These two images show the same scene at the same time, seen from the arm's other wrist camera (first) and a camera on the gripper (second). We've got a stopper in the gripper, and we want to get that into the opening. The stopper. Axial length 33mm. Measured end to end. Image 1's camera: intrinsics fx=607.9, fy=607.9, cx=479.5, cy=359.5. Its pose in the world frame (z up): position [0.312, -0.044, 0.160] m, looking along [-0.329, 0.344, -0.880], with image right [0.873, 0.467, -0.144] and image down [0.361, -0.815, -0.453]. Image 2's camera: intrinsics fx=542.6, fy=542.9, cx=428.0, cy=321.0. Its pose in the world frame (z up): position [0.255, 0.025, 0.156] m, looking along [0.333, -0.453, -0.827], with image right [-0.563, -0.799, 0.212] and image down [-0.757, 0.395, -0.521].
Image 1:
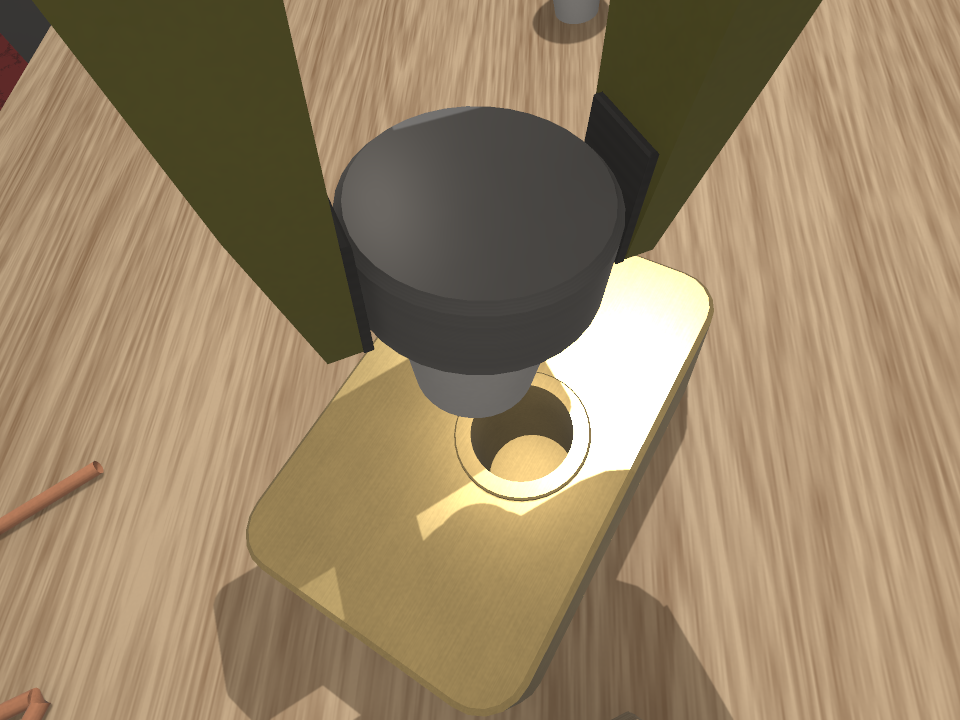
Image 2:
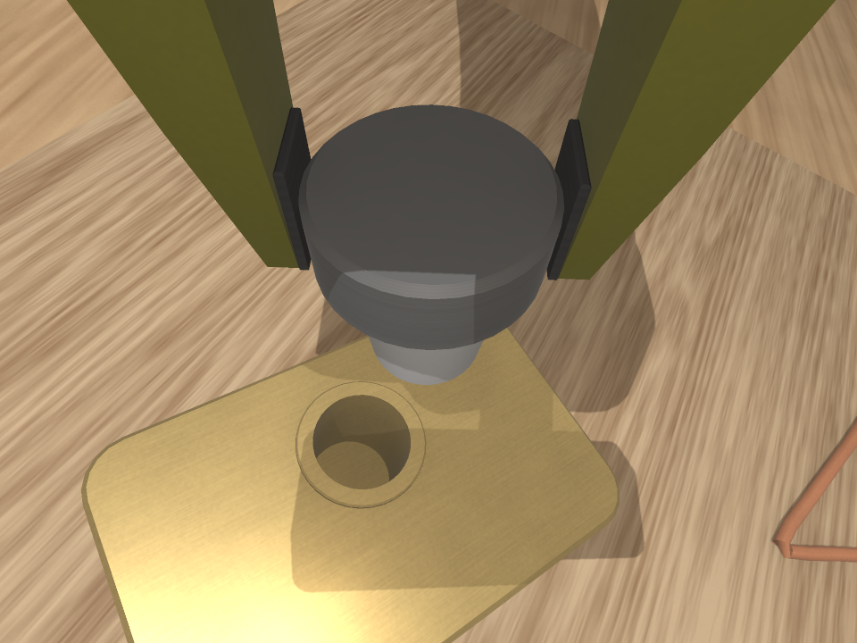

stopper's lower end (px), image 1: [474, 364]
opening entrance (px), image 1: [521, 431]
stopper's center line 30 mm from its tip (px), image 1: [479, 214]
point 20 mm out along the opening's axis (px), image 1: [512, 392]
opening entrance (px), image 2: [362, 439]
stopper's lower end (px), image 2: [426, 335]
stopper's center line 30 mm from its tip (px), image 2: [431, 203]
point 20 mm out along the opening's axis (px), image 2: [374, 404]
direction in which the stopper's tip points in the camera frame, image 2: [-0.02, 0.53, 0.85]
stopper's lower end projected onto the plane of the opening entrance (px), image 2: [387, 429]
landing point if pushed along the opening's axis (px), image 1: [505, 455]

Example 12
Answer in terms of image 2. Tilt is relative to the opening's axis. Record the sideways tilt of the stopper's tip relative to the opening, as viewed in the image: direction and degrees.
Right, 10°

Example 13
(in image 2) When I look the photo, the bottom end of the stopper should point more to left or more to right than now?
left

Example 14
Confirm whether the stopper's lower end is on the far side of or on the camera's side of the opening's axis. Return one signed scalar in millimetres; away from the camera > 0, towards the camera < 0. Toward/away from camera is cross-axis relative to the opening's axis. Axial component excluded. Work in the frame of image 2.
4.4

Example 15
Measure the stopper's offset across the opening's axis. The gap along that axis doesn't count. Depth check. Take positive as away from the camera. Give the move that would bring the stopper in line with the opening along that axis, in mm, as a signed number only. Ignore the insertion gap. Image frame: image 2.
-4.4

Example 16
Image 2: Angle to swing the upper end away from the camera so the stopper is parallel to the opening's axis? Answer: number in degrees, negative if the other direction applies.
3

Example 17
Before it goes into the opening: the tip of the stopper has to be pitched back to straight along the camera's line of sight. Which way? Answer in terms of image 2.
Toward the lens

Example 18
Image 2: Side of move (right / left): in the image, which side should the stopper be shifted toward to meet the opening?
Left

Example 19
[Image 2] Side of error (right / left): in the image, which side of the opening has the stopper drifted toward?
Right

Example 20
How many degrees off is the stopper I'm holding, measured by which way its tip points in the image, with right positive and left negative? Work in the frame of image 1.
-11°

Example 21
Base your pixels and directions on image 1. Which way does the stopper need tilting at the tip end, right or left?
Right
